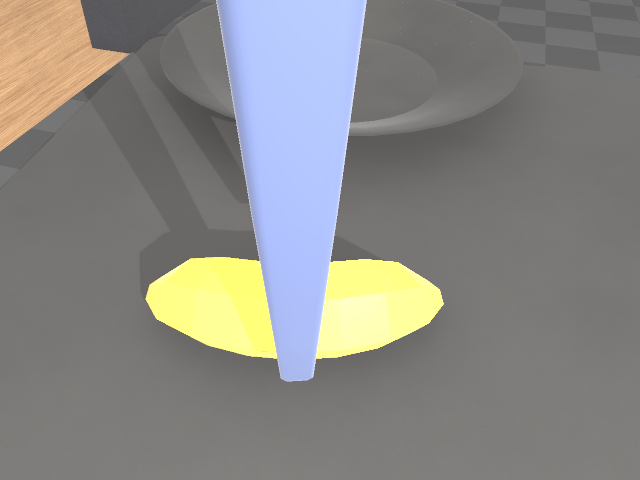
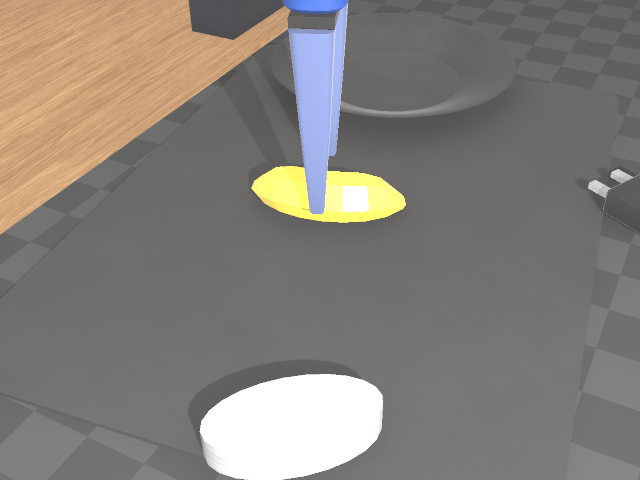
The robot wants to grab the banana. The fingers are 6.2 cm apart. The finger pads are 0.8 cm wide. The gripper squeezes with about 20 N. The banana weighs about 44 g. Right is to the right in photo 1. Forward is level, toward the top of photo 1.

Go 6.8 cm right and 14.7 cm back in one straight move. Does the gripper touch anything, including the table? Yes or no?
Yes
